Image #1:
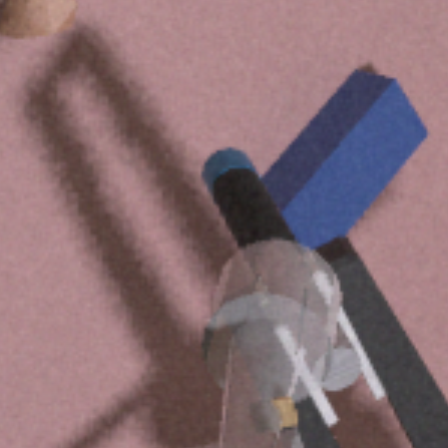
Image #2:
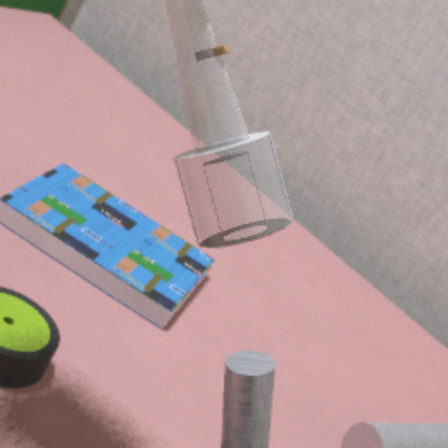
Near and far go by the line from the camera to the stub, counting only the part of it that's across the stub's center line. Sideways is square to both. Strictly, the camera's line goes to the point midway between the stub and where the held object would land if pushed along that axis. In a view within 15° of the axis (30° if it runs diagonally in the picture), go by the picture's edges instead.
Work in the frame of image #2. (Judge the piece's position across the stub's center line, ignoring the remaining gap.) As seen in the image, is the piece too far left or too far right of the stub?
Too far left

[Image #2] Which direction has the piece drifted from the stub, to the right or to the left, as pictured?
It has drifted to the left.

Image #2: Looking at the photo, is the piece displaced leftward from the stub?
Yes

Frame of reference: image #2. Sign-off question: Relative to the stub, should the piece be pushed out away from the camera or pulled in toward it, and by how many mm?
In toward the camera, 24.9 mm

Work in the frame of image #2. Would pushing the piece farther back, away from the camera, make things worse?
Yes

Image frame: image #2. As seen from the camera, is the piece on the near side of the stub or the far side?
far

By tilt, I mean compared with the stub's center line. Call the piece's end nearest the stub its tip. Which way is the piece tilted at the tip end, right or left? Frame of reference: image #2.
Right

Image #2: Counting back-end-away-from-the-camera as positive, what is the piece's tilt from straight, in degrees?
11 degrees
